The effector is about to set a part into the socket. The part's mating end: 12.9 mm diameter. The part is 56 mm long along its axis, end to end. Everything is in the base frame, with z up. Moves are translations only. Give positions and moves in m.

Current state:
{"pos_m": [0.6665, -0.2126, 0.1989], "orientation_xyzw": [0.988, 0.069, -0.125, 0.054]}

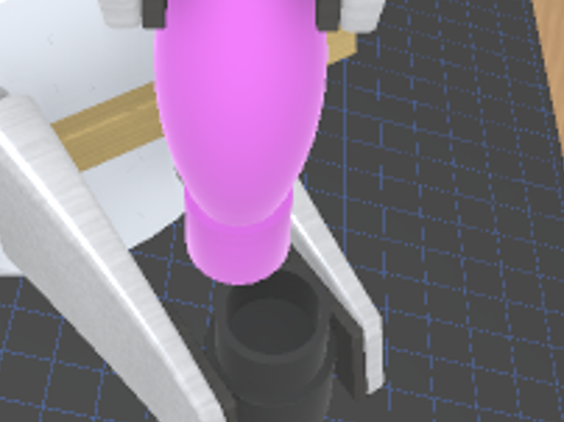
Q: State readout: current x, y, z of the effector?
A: [0.6665, -0.2126, 0.1989]
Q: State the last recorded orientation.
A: [0.988, 0.069, -0.125, 0.054]
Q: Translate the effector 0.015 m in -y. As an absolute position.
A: [0.6665, -0.2276, 0.1989]
